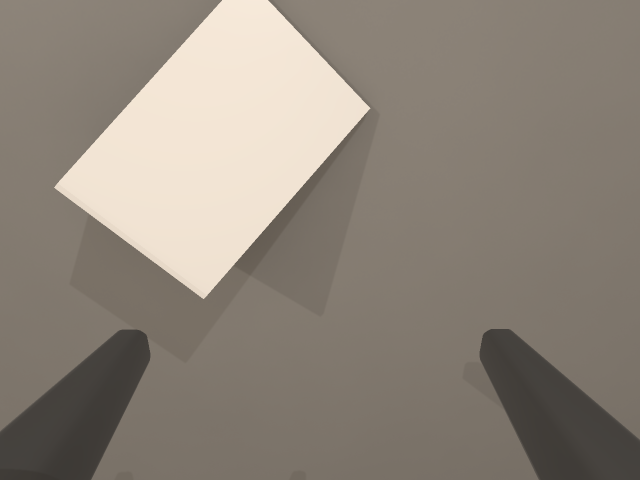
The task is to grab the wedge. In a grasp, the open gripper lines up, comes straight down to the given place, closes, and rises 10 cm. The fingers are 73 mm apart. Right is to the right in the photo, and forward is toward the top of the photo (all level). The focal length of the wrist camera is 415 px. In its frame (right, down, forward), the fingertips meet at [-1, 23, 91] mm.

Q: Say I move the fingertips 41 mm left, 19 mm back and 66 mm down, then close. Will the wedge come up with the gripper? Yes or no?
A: No
